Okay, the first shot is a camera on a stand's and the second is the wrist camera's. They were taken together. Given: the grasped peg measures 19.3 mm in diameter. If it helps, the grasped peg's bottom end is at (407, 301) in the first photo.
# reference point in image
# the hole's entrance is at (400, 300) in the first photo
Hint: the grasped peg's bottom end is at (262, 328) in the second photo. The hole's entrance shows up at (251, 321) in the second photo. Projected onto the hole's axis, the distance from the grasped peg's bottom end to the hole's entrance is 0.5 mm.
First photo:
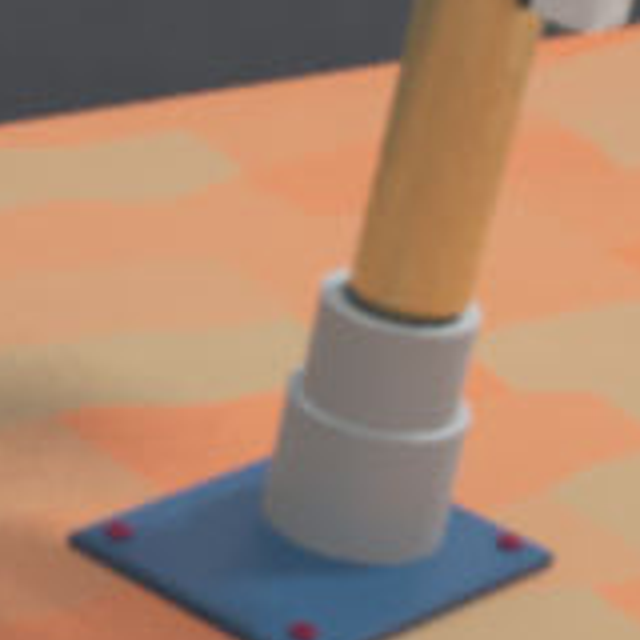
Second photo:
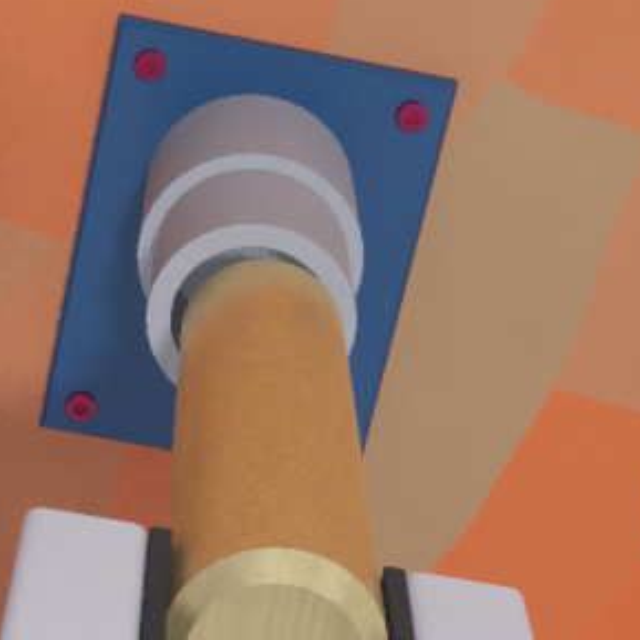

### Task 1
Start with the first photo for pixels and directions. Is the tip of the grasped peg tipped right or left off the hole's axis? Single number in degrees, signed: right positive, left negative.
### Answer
-1.1
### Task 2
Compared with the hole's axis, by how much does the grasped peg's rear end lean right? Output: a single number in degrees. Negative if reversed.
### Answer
1.1
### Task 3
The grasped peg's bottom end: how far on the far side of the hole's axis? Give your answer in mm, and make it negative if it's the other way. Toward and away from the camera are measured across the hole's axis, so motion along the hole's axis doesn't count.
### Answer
-1.1
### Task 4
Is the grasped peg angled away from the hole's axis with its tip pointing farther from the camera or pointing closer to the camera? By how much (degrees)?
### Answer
closer, 2.6°
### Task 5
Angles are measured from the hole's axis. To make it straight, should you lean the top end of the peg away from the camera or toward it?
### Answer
toward
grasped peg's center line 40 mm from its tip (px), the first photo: (467, 59)
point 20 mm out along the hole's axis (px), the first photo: (427, 183)
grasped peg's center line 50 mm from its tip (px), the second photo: (270, 562)
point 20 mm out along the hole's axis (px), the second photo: (252, 407)
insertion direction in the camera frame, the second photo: [0.00, -0.29, 0.96]
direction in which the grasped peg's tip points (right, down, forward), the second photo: [0.00, -0.24, 0.97]
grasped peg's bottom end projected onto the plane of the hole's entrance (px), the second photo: (261, 326)
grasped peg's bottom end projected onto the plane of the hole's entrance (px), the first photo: (406, 304)
